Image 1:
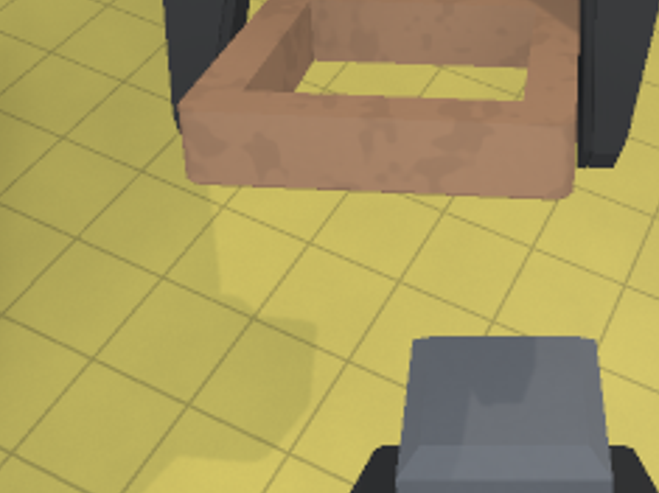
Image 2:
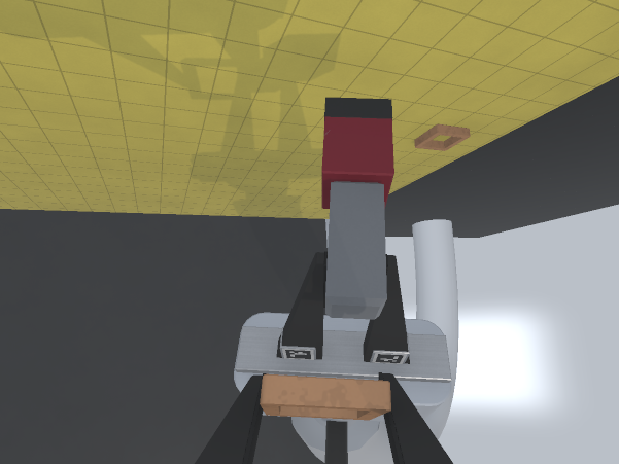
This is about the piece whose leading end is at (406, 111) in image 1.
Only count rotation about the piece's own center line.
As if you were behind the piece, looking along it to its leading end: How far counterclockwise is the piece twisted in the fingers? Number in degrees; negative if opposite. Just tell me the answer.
-4.3
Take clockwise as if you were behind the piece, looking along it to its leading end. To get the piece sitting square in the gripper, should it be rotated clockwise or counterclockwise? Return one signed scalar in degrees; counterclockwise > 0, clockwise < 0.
4.3
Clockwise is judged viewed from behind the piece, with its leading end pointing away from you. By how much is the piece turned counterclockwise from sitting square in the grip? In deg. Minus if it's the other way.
-4.3
